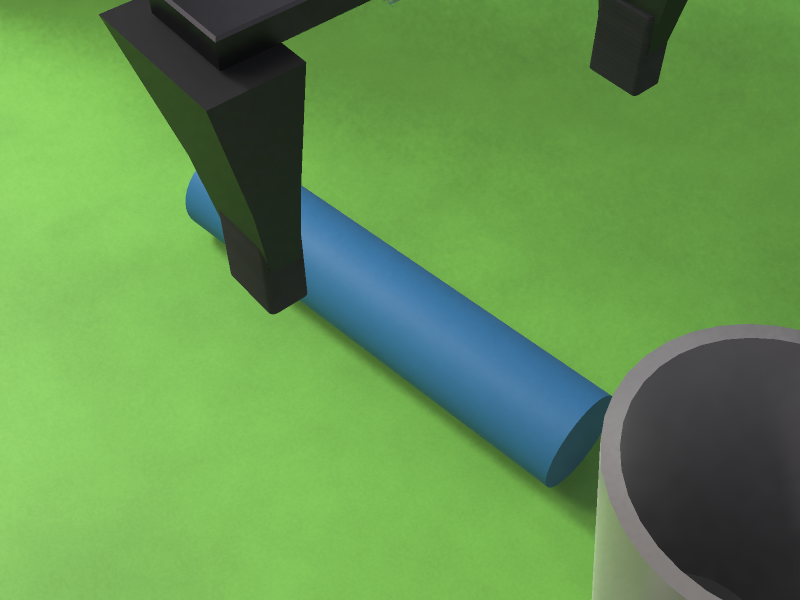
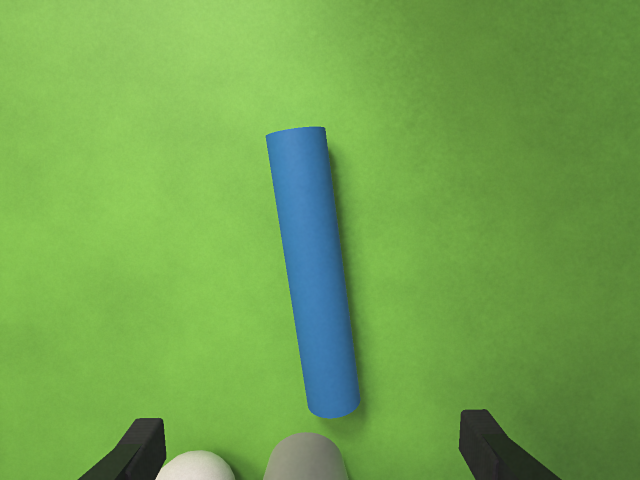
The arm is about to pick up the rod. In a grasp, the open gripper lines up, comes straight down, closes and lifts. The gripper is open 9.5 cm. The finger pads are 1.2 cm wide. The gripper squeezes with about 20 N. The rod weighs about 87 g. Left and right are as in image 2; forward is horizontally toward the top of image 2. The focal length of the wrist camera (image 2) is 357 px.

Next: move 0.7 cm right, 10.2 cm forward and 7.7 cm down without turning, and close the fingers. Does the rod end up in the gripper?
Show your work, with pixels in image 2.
Open fingertips: (228, 138) and (421, 137)
Their height above the table: 1.3 cm
Way in: clear.
The fingers overlap it by 1.6 cm from their tips.
Width at the pads: 2.9 cm
Once gripped, the pads press on it head-on.
Weight: about 87 g
Center of mass: (315, 275), 6.9 cm horizontally from the middle of where it's gripped
The pads can hold that.
Answer: Yes

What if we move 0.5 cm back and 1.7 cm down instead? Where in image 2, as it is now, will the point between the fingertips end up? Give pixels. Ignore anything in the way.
(313, 414)

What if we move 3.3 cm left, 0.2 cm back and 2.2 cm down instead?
(228, 400)
